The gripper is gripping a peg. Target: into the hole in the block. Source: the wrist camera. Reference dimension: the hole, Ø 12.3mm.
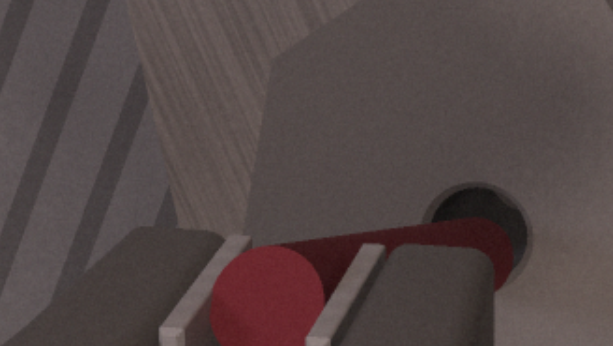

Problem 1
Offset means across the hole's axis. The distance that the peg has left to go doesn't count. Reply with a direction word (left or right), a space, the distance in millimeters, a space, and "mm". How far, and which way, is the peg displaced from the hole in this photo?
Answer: right 1 mm
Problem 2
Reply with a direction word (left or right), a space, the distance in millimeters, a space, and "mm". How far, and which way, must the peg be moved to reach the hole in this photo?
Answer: left 1 mm
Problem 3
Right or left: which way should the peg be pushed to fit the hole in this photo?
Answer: It should be pushed to the left.
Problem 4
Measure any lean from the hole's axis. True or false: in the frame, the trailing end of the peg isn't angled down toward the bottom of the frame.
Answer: True
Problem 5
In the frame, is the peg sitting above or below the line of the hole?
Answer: Below
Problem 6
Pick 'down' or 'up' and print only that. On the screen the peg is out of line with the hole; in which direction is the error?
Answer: down
